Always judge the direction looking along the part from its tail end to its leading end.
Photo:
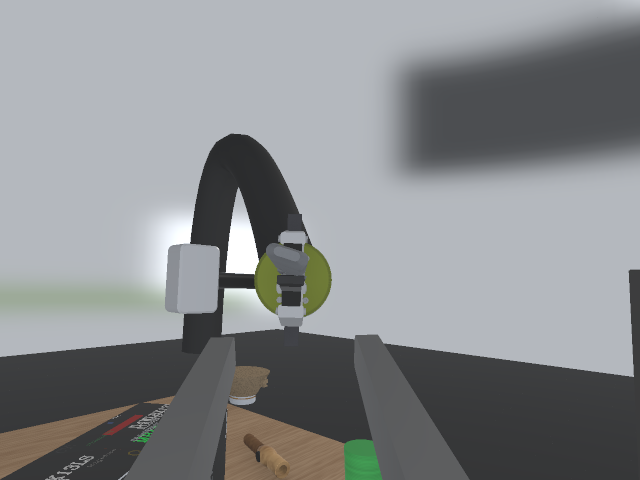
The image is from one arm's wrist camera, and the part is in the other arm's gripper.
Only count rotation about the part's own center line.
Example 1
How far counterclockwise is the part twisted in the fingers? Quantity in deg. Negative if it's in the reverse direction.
16
